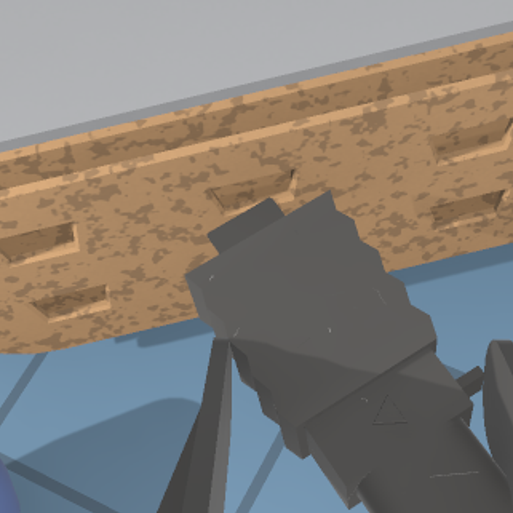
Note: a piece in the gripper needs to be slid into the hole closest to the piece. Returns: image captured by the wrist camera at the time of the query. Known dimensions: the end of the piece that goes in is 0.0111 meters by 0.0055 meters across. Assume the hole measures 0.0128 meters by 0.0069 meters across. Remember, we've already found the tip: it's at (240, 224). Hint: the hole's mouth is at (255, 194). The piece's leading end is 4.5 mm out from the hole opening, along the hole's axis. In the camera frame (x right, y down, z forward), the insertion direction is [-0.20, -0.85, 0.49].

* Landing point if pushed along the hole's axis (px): (234, 199)
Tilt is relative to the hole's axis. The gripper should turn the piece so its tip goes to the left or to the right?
So the tip goes to the right.
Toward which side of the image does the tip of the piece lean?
Left
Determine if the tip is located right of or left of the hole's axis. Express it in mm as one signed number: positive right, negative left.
-3.1
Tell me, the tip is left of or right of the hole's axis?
Left
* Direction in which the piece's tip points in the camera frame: [-0.53, -0.73, 0.43]
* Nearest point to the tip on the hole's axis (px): (261, 219)
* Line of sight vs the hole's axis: 56 degrees
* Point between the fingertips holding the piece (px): (358, 371)
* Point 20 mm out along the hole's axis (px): (282, 310)
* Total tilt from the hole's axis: 20 degrees
